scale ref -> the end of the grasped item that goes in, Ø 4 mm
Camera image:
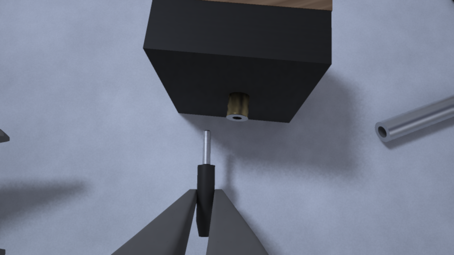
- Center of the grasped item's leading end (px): [207, 130]
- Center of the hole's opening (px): [237, 118]
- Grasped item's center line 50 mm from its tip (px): [204, 233]
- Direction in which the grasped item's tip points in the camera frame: [0.00, -0.97, 0.25]
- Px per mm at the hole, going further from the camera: 0.6
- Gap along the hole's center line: 0.41 cm
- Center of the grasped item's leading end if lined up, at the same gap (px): [236, 126]
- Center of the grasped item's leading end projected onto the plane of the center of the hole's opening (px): [207, 123]
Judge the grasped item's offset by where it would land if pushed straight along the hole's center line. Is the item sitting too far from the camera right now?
Yes
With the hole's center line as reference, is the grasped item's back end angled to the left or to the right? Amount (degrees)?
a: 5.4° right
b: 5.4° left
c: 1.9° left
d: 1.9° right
a
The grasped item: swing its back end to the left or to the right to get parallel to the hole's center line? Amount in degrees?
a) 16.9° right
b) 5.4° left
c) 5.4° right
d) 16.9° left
b
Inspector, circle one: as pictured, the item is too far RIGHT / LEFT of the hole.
Left
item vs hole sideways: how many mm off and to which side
14.1 mm, left
